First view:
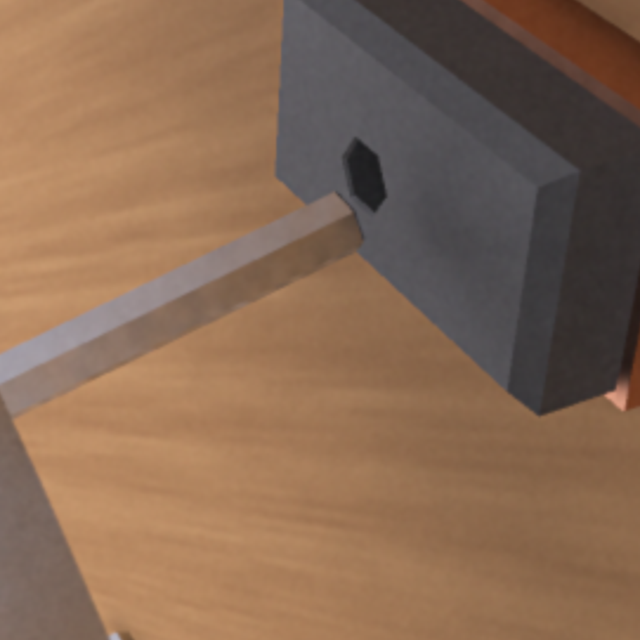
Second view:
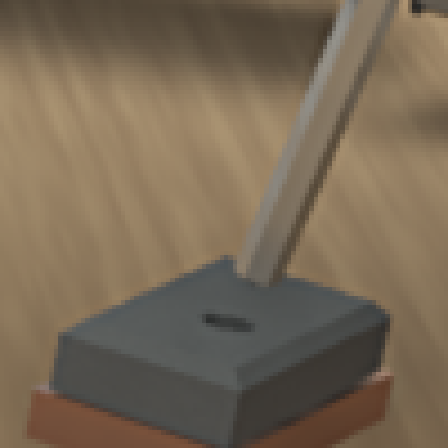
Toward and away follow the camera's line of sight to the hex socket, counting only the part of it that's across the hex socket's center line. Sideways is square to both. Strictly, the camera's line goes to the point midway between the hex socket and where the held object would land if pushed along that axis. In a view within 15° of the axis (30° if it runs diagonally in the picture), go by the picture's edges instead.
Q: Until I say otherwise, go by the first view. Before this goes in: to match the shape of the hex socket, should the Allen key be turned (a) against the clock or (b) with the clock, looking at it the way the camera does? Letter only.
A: a
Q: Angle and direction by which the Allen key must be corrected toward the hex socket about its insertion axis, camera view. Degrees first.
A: 8.3° counterclockwise
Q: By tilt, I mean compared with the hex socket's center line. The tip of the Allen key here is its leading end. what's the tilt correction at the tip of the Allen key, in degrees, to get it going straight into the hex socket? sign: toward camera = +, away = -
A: -6.7°
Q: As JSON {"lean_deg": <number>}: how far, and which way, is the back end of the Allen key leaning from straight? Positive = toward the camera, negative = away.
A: {"lean_deg": -6.7}
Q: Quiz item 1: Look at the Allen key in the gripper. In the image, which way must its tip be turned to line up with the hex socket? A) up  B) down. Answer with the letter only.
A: B
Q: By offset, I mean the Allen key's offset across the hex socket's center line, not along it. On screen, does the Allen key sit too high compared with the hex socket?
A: No
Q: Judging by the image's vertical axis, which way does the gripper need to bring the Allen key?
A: Up
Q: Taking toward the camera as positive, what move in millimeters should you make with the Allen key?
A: -3.1 mm
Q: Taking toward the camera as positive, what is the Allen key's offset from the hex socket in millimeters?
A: 3.1 mm
